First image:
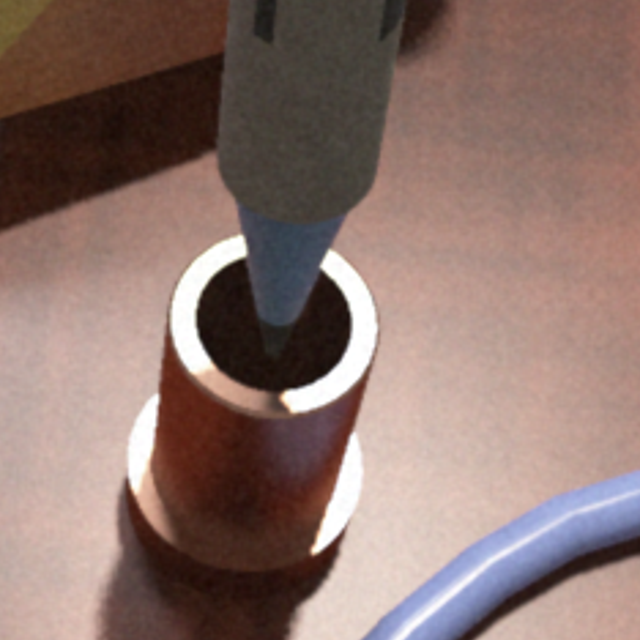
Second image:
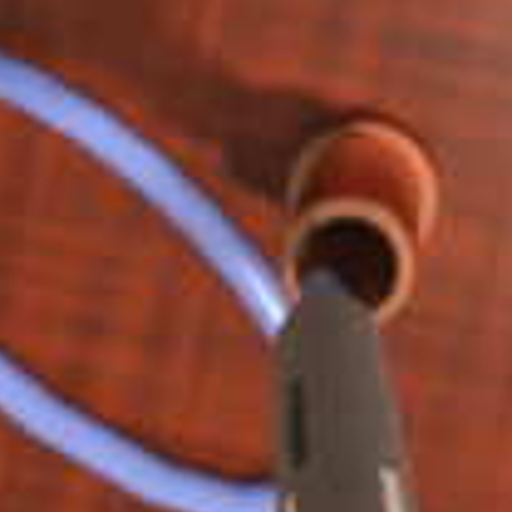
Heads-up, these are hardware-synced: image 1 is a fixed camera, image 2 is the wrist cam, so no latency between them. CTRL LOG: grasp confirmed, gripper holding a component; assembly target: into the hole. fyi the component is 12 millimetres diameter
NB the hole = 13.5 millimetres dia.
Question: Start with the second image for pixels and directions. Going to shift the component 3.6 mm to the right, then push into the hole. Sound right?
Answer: Not yet. Swing the component's tail end 8° to the left, pivoting on its leading end. Then make that move, and push it straight in.
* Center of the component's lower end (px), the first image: (273, 351)
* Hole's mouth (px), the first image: (273, 320)
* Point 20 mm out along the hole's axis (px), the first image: (298, 199)
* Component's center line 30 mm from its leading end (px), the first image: (302, 115)
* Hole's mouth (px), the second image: (347, 267)
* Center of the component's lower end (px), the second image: (318, 266)
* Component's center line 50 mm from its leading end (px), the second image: (339, 460)
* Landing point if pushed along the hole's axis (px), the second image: (319, 262)
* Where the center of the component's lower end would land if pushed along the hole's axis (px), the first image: (271, 358)
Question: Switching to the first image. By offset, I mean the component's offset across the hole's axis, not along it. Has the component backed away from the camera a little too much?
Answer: No
